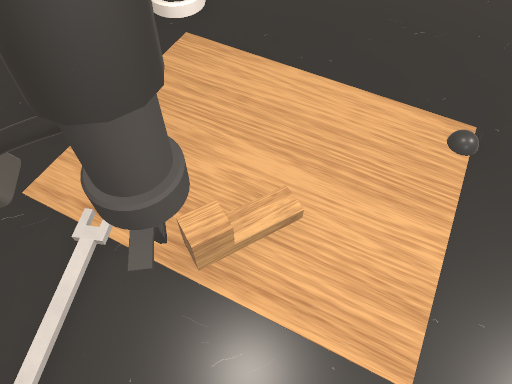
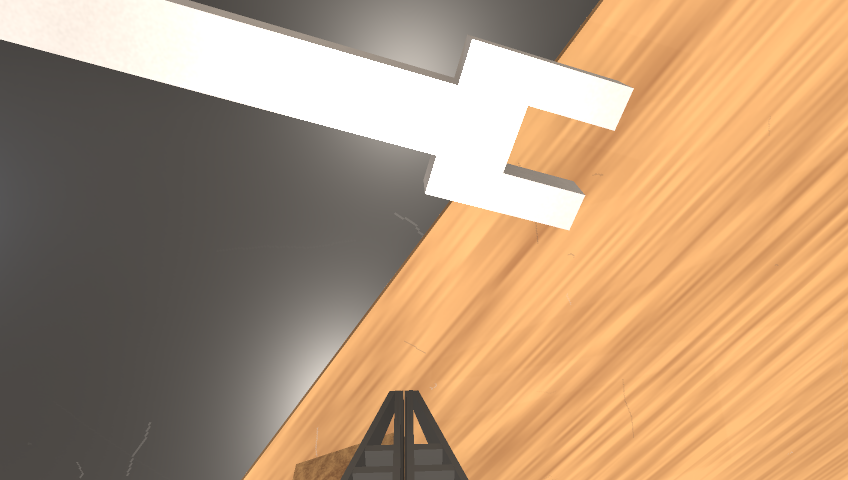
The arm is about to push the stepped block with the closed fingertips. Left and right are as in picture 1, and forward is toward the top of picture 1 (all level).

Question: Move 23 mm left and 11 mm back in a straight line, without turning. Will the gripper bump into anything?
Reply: No.
